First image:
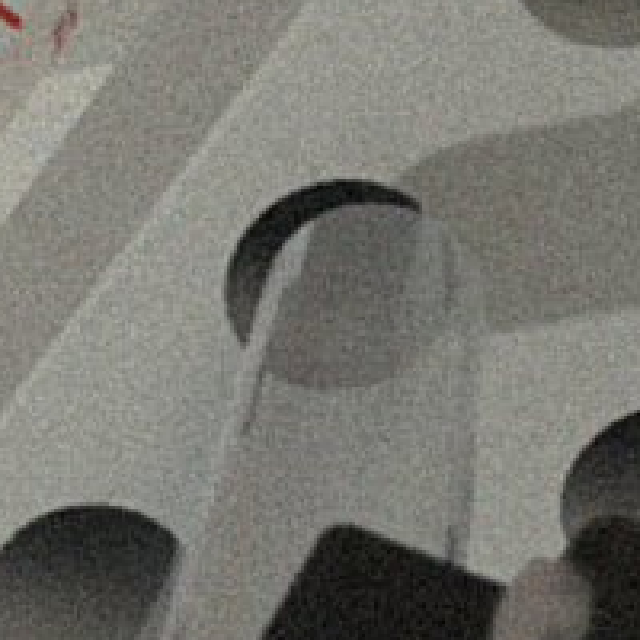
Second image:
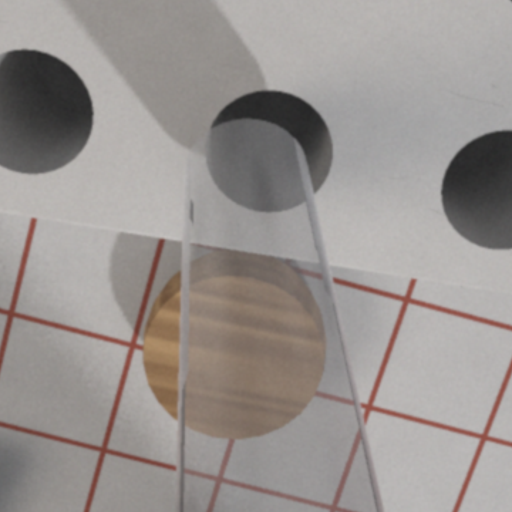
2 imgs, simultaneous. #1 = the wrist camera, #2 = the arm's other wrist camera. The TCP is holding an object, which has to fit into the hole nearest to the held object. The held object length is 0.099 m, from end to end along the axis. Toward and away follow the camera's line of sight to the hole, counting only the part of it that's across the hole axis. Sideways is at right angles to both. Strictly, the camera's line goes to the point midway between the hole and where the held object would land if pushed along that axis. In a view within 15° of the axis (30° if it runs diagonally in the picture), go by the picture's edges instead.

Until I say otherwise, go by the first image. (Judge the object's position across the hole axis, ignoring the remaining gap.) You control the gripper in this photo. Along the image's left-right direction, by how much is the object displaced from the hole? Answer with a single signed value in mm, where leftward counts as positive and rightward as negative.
-2.4 mm
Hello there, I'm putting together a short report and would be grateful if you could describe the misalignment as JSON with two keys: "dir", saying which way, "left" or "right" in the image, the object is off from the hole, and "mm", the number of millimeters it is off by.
{"dir": "right", "mm": 2.4}
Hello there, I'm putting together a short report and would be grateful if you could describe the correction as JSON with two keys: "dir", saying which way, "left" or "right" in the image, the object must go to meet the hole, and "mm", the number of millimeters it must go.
{"dir": "left", "mm": 2.4}
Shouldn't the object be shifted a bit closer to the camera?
No
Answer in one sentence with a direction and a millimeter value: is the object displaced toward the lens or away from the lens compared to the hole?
It is displaced 2.3 mm toward the lens.
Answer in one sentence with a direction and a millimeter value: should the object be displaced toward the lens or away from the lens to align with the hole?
It should be displaced 2.3 mm away from the lens.
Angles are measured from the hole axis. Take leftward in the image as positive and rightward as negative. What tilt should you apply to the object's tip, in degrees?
12°
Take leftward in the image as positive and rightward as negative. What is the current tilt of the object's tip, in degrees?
-12°
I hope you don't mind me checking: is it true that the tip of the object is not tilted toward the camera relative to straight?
Yes
